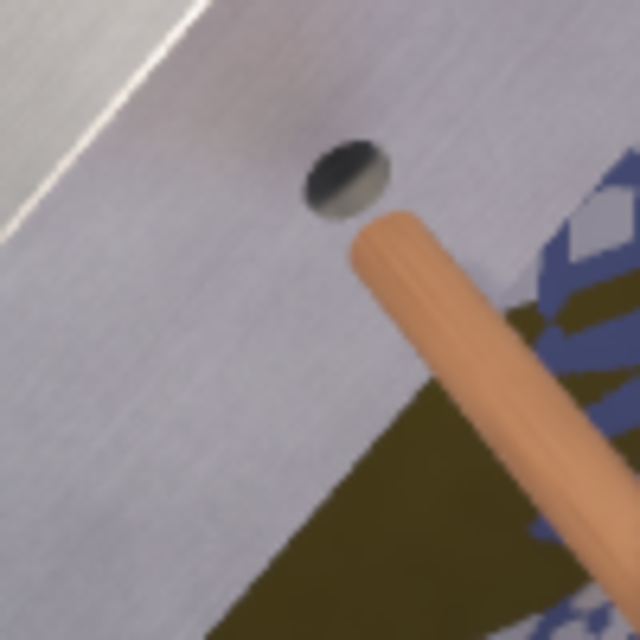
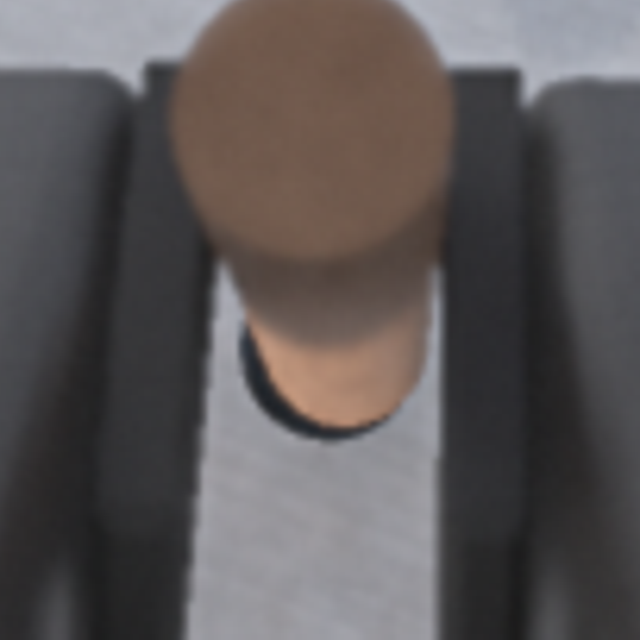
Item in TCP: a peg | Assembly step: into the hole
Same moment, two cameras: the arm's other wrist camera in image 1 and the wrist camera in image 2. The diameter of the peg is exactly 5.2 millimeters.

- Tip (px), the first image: [387, 246]
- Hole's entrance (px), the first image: [348, 181]
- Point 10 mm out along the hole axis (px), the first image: [421, 271]
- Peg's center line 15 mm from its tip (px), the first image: [507, 394]
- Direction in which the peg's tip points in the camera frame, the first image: [-0.59, -0.55, 0.59]
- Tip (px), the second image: [347, 340]
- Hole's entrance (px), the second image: [330, 346]
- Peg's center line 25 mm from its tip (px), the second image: [337, 273]
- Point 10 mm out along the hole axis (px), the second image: [325, 324]
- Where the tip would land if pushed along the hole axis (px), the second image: [349, 353]
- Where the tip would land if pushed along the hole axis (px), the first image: [341, 189]
